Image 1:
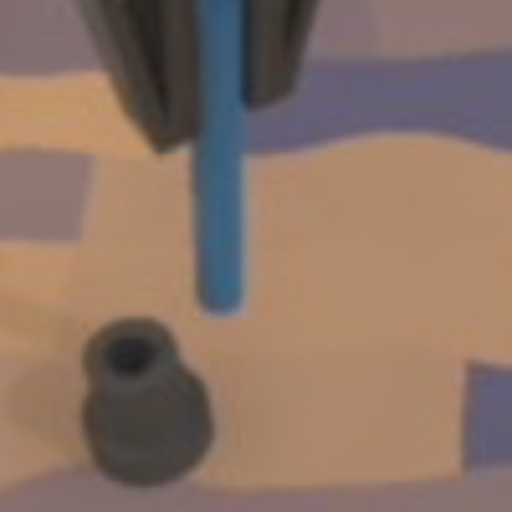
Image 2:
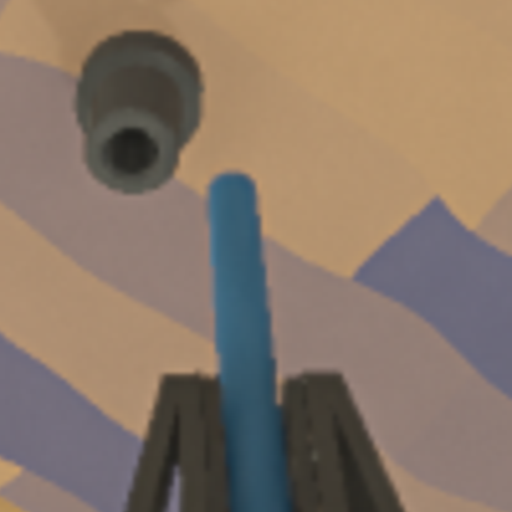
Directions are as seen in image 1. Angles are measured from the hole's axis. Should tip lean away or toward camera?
toward

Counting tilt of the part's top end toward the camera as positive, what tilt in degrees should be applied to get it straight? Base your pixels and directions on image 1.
-4°

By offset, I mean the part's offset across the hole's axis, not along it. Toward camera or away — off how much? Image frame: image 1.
1.7 mm away from the camera.

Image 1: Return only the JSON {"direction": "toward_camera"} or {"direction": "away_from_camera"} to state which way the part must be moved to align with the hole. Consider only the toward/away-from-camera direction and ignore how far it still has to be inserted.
{"direction": "toward_camera"}

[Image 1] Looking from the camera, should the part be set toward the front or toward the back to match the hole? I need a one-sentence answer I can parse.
It should be set toward the front.

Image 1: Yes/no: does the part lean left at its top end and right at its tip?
no

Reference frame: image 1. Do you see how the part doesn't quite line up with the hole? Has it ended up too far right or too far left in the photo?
It's ended up too far right.
